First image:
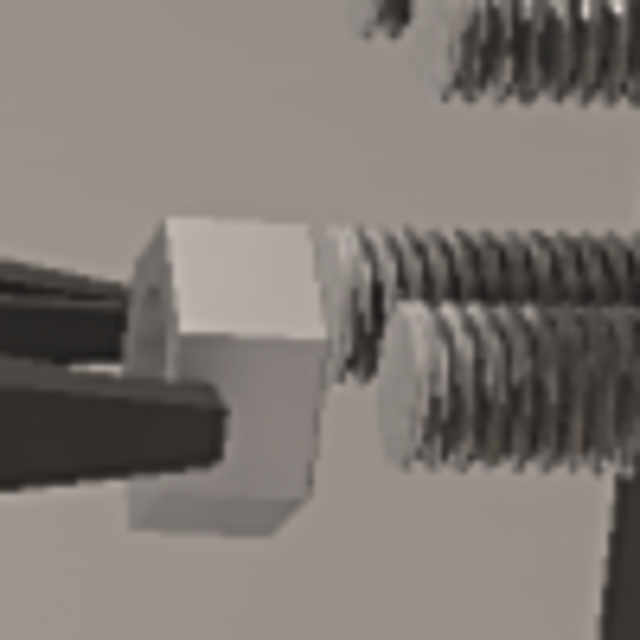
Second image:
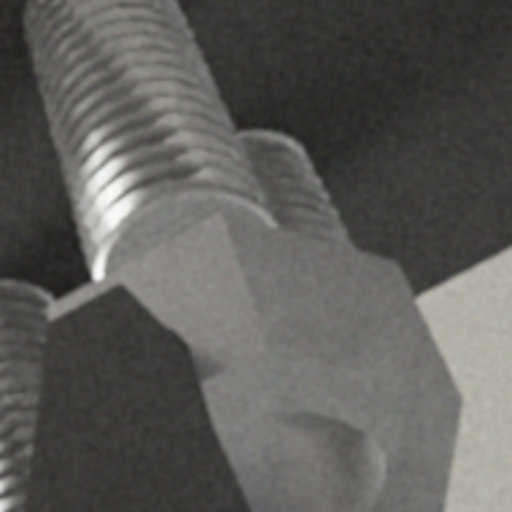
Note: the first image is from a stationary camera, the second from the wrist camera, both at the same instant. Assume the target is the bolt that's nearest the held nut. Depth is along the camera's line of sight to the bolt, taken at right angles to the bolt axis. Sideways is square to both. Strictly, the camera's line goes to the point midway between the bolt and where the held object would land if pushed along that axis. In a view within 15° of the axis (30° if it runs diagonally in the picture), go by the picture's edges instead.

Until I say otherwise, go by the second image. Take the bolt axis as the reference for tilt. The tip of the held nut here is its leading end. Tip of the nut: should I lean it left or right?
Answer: Left.
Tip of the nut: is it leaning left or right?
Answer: Right.
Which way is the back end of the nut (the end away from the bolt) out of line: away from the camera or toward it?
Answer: Away from the camera
